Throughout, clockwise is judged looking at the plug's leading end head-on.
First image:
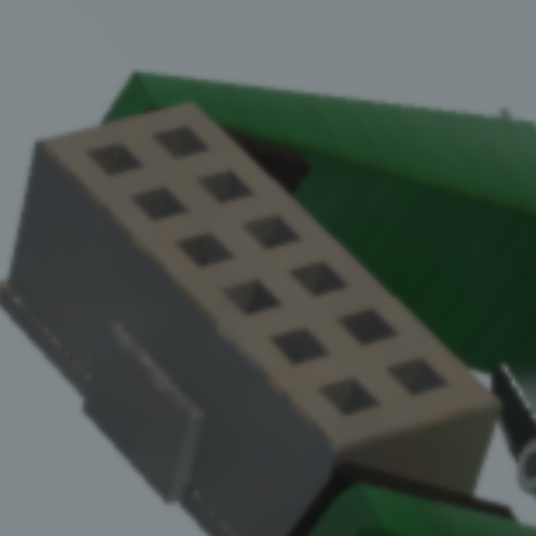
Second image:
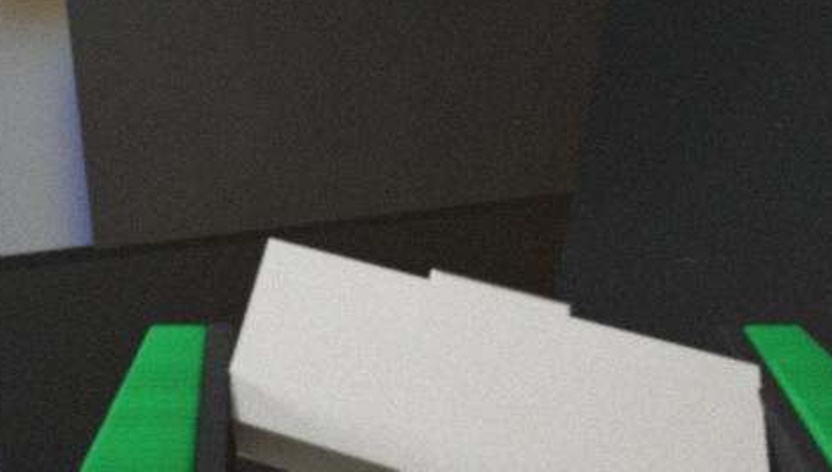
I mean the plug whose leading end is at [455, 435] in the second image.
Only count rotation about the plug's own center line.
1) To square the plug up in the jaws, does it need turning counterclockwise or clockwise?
Clockwise
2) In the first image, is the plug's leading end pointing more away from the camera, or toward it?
Toward
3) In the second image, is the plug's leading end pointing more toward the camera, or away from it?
Away
